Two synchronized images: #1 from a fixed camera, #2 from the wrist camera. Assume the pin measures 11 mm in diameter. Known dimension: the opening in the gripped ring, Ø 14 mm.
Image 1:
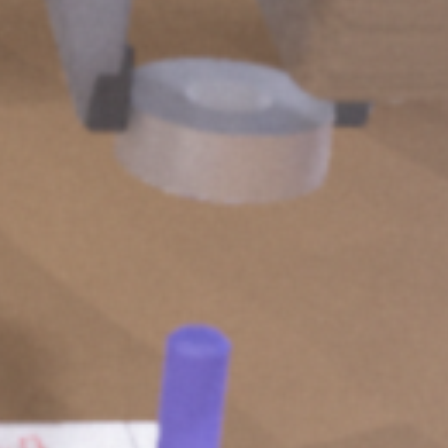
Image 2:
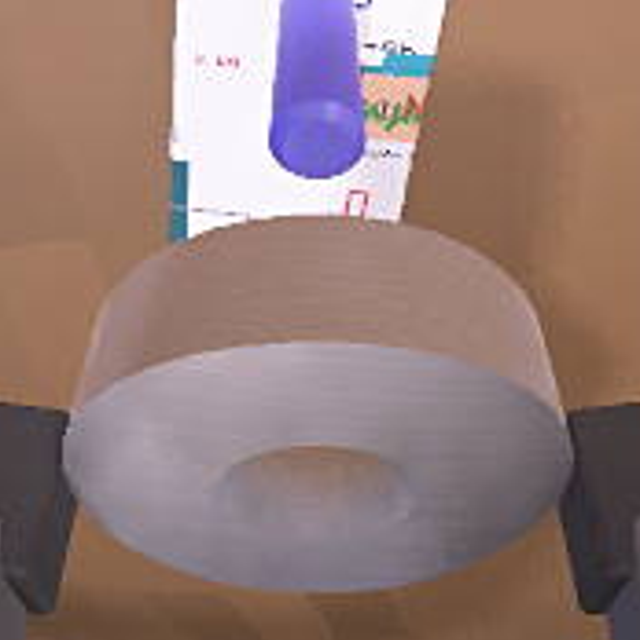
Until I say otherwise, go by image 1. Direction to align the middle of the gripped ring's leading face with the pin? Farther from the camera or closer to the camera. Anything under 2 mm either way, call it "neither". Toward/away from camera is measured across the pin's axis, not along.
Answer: neither
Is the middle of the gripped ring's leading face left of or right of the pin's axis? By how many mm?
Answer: 0.1 mm right
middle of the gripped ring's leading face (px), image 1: [220, 161]
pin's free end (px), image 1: [199, 335]
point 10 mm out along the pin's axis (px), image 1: [205, 281]
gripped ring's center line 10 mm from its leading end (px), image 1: [227, 105]
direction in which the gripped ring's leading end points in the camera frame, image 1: [-0.13, 0.88, 0.45]
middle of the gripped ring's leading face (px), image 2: [317, 376]
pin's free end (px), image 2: [317, 149]
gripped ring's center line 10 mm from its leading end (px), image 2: [317, 481]
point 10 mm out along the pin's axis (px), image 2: [317, 206]
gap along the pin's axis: 32.0 mm
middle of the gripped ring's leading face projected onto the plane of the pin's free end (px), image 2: [317, 146]
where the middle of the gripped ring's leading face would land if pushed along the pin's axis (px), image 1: [200, 335]
